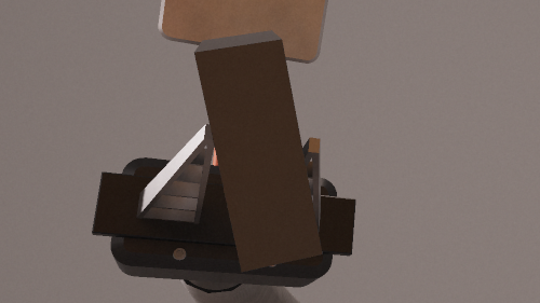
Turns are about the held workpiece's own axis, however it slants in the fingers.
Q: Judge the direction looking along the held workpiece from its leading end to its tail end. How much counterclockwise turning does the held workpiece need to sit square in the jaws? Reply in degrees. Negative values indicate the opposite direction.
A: -19
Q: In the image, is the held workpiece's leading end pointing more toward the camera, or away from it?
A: toward
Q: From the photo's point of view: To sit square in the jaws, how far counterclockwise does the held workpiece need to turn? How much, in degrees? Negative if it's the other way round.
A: -19
